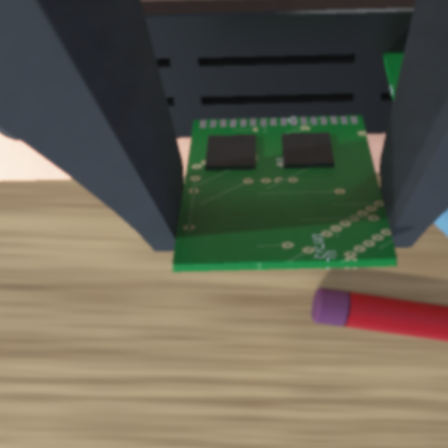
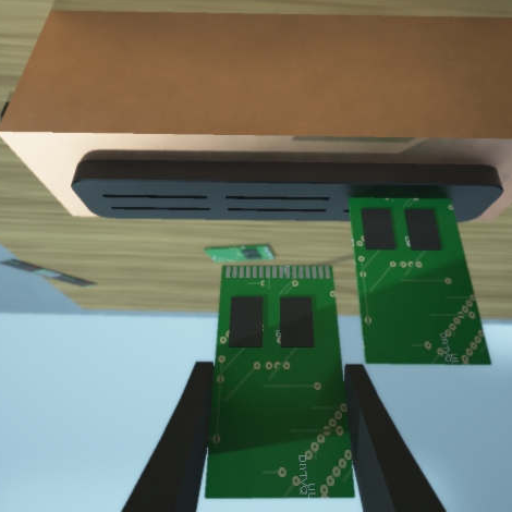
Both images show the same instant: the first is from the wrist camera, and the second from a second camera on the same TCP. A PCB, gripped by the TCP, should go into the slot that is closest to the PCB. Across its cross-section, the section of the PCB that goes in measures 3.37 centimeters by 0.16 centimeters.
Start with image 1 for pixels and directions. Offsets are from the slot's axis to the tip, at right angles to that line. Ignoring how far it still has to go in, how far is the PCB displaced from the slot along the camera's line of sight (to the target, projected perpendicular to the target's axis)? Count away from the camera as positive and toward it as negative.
+3 mm

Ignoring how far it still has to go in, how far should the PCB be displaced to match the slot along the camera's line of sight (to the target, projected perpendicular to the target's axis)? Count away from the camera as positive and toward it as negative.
-3 mm

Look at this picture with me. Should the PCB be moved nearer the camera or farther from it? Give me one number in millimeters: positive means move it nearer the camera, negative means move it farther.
+3 mm

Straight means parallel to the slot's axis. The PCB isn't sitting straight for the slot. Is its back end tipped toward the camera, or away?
Toward

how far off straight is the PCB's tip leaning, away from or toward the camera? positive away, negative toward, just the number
+7°
